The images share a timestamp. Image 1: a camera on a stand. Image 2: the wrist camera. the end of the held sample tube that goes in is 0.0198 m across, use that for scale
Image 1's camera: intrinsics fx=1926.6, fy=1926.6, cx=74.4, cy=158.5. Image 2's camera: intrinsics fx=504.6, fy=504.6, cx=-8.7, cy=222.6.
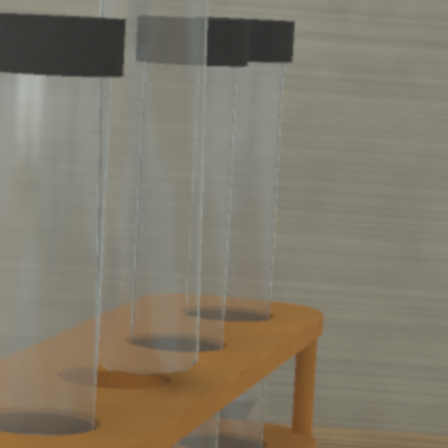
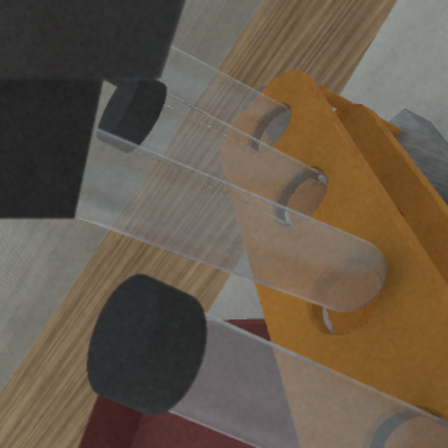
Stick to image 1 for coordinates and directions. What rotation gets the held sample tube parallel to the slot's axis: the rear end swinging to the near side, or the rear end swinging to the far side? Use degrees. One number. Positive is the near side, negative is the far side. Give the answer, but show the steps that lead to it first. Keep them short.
If it were straight, the held sample tube would be seen about 79° from end-on
It's seen about 71° from end-on
Its rear end leans 79 - 71 = 8° to the near side, so its tip points to the far side
Answer: -8
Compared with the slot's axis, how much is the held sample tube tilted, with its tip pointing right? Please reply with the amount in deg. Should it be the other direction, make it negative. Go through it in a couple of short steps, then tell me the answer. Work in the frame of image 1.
Tip at (146, 361)
50 mm back along its center line: (151, 107)
If it were straight, that would be at (160, 103)
The difference has a component of 8.0 px left
At about 5.29 px/mm, that's 8.0 / 5.29 = 1.5 mm
Its rear end leans asin(1.5 / 50) = 2° that way, so its tip points right
Answer: 2
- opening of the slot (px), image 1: (114, 377)
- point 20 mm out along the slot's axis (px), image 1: (119, 274)
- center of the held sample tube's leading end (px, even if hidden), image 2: (349, 275)
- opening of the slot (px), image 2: (342, 296)
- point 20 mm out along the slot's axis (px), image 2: (281, 267)
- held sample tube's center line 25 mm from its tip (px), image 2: (275, 247)
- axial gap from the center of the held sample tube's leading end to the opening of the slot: 3.4 mm
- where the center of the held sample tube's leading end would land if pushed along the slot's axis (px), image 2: (360, 280)
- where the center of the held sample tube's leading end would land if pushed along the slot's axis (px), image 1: (145, 379)
